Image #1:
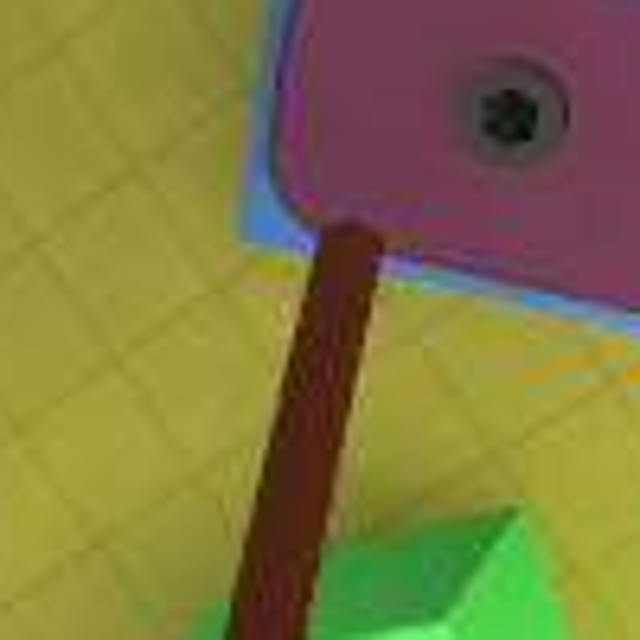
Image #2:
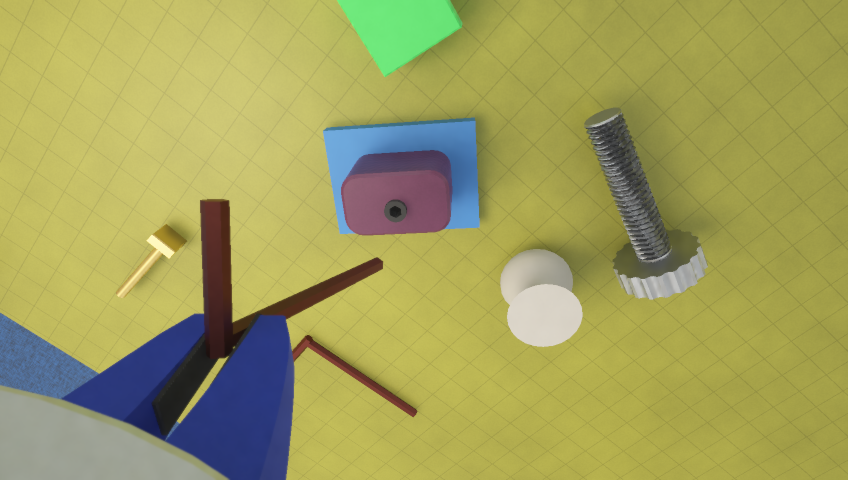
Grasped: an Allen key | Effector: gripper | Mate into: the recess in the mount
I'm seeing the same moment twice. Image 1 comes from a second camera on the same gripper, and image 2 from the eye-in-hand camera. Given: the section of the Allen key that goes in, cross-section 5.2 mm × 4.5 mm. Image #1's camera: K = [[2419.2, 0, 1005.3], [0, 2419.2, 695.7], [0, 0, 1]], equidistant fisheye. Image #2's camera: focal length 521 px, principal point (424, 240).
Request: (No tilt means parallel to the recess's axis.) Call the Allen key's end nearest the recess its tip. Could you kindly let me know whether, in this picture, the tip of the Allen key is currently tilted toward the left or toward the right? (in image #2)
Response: The tip is tilted toward the right.

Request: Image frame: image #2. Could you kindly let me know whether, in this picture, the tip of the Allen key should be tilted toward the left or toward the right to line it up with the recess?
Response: The tip should be tilted toward the left.

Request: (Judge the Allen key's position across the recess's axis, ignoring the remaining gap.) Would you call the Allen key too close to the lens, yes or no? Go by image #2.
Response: No

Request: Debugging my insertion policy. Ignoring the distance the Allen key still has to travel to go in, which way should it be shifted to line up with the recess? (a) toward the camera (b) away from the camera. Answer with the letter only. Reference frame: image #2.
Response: a

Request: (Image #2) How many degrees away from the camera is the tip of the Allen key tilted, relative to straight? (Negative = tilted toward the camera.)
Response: 11°
